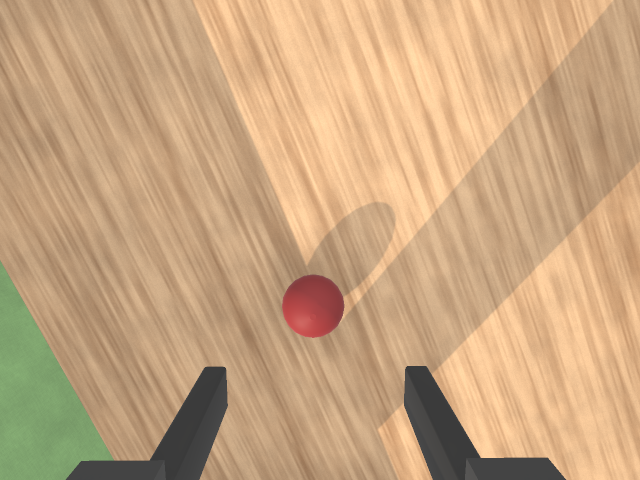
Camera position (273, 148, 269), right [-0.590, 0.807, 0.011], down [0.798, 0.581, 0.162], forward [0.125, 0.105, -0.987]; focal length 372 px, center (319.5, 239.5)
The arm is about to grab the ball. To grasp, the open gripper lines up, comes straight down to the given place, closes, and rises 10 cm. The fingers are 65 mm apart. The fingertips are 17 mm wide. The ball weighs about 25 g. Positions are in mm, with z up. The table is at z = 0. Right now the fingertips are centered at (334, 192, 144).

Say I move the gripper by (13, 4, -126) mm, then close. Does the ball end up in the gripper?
Yes.

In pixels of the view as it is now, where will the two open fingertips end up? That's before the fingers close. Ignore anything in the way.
(263, 305) and (355, 304)
